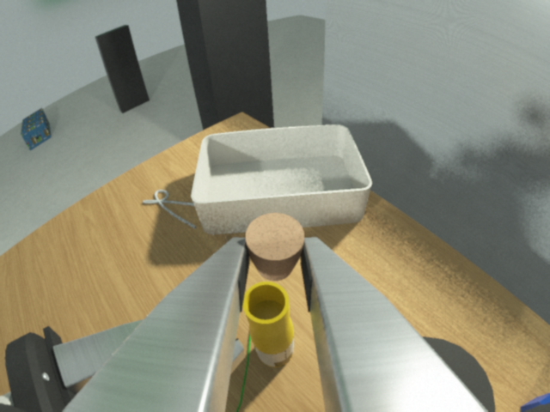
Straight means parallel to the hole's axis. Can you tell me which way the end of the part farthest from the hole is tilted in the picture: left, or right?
Right
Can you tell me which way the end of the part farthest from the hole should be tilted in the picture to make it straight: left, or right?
Left
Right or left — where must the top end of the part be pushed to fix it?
It must be pushed to the left.
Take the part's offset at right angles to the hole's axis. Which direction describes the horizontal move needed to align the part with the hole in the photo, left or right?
Left
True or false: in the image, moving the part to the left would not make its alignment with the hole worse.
True
